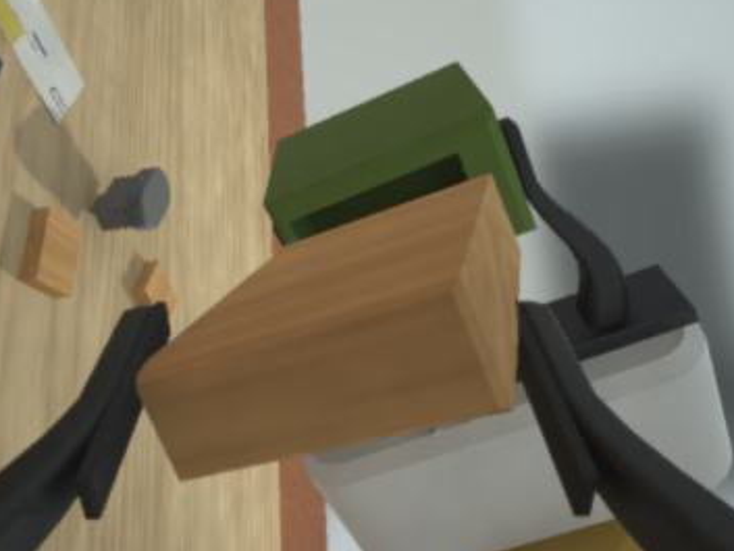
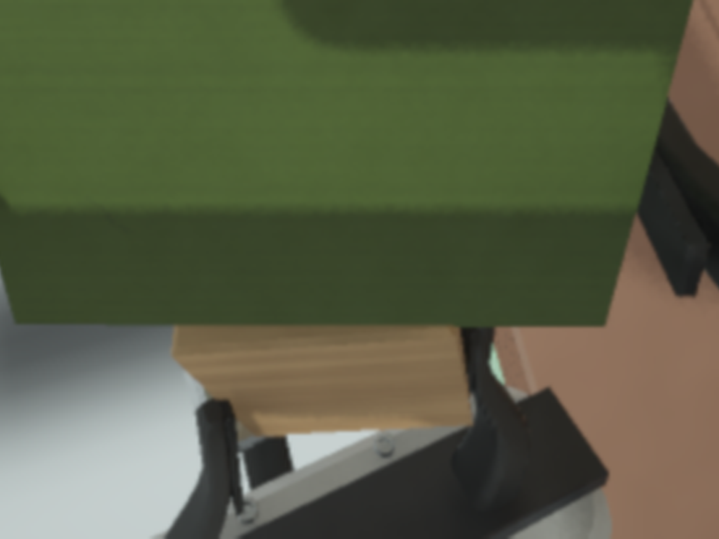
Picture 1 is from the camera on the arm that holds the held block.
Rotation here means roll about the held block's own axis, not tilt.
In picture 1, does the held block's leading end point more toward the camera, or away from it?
away
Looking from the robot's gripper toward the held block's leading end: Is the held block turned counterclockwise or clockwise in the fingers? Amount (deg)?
23° counterclockwise
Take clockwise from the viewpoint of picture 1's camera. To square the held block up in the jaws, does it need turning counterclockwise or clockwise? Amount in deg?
23° clockwise
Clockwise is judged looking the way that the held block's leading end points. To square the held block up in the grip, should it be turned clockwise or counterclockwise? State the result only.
clockwise
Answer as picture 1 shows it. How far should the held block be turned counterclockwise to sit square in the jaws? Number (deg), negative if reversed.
-23
